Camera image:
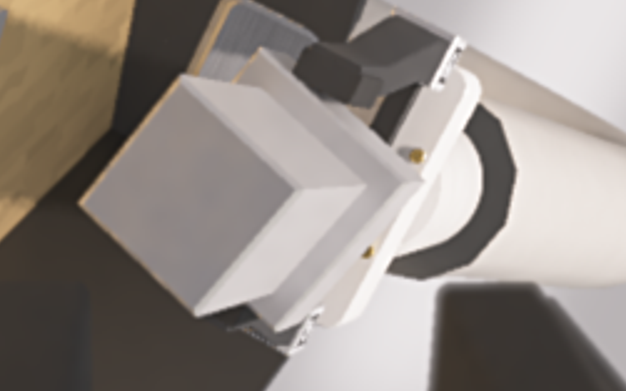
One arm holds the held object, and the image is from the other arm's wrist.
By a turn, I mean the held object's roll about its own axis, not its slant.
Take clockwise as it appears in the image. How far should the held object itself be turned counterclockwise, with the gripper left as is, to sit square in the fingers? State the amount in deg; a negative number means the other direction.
14
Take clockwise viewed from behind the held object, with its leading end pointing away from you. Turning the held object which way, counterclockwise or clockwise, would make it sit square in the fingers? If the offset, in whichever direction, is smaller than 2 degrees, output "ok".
clockwise
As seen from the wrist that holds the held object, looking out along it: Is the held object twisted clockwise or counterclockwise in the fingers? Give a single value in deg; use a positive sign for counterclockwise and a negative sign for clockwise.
14
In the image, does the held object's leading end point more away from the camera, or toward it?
toward
